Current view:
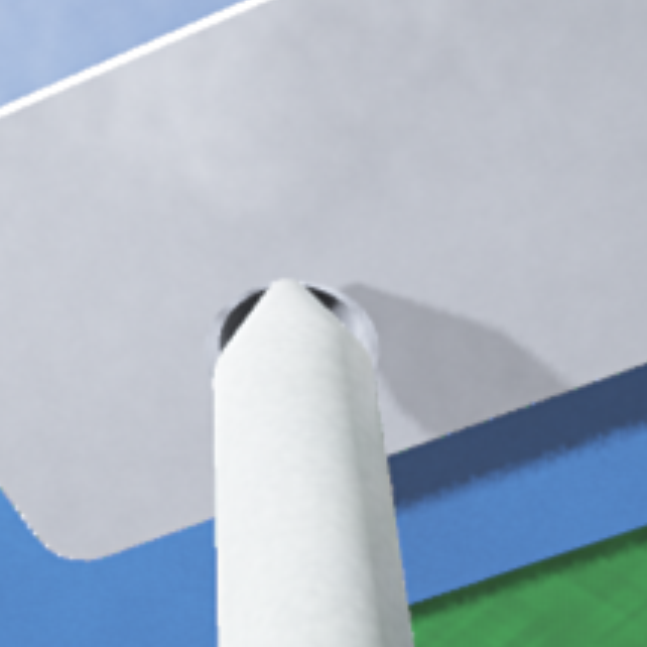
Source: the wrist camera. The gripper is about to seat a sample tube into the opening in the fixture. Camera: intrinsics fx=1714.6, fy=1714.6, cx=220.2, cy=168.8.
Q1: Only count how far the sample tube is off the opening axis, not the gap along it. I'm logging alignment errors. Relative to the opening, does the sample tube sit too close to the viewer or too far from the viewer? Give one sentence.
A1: It sits too close to the viewer.
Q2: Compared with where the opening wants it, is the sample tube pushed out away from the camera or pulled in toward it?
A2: Pulled in
